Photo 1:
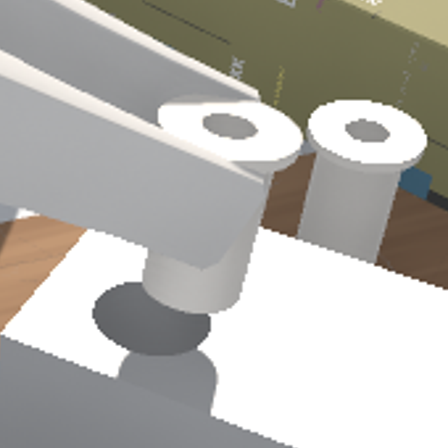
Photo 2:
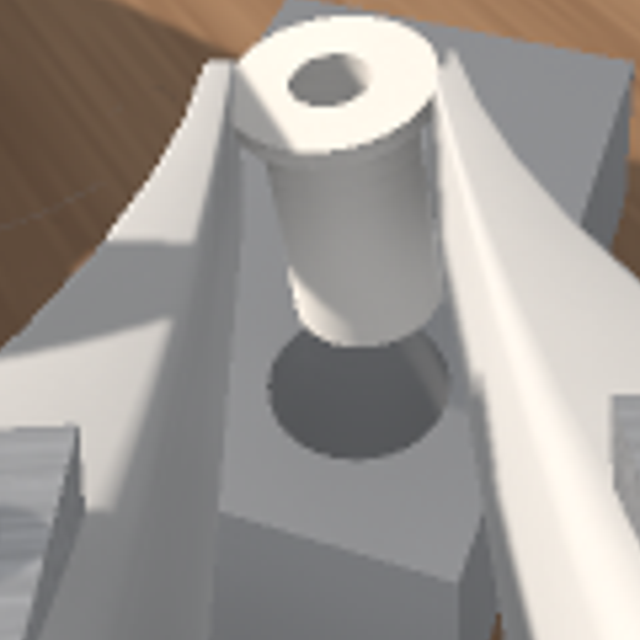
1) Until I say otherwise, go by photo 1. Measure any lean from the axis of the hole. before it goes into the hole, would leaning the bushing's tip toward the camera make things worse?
yes
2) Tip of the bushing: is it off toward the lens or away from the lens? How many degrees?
Toward the lens, 6°
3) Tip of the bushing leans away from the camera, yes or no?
No
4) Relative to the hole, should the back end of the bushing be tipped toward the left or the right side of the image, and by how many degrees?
Toward the left side, 2 degrees
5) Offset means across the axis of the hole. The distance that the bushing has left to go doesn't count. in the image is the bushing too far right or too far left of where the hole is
too far right
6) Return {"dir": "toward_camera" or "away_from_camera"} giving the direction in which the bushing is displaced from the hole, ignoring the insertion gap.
{"dir": "toward_camera"}
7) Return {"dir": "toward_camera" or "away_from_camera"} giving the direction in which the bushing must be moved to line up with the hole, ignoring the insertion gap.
{"dir": "away_from_camera"}
